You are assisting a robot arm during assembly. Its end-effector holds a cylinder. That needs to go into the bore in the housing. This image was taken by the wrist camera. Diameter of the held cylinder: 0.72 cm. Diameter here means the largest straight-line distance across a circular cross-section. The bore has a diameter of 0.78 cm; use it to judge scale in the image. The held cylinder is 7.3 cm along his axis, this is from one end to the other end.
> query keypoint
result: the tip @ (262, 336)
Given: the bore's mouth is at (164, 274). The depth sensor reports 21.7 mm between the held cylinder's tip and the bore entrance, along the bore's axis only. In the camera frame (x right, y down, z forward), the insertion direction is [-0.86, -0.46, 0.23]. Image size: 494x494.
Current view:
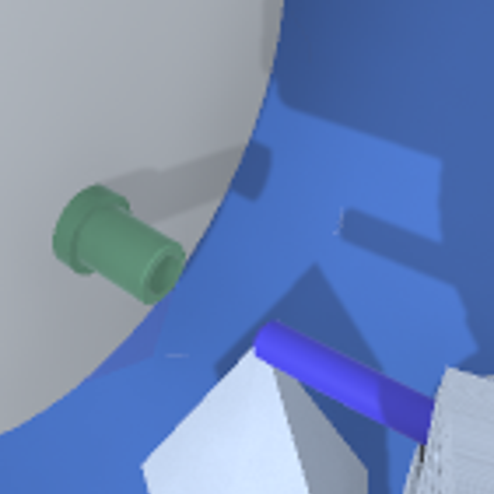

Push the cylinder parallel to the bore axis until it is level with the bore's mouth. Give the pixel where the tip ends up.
(165, 277)
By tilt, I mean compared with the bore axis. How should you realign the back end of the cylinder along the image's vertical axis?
Tilt it down
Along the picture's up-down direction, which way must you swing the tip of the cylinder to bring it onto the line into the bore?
Upward
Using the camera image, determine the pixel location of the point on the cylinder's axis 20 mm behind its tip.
(361, 388)
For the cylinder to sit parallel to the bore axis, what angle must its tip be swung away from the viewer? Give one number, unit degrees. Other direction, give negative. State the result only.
-5
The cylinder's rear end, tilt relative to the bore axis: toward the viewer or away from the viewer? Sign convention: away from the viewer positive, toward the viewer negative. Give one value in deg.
-5
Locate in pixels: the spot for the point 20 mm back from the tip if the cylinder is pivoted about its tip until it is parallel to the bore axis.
(361, 395)
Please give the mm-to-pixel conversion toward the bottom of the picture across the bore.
5.6
